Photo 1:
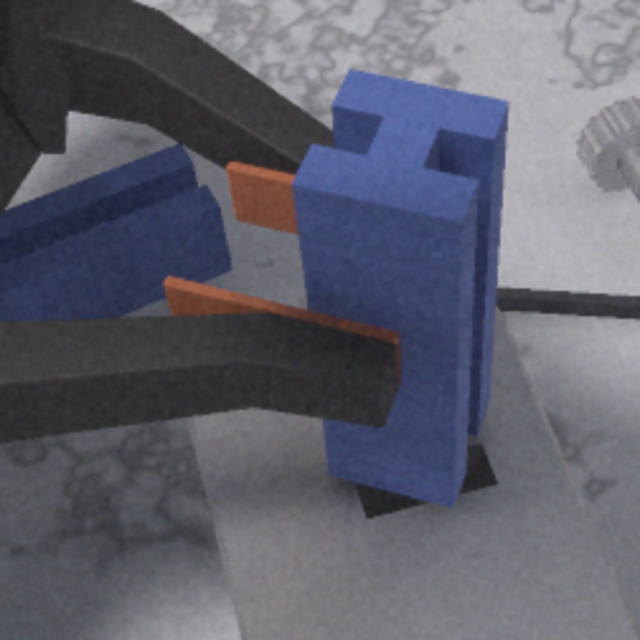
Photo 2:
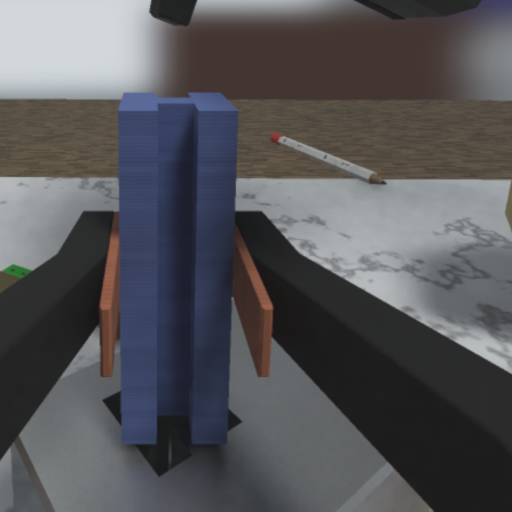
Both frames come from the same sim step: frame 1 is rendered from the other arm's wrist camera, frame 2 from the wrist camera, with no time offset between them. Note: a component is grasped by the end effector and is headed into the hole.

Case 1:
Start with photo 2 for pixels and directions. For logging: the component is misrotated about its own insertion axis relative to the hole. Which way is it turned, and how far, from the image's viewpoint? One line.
clockwise 34.2 degrees
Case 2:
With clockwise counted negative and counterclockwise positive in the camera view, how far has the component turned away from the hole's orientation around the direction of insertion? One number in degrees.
-34.2°
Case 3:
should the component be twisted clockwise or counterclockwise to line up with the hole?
counterclockwise
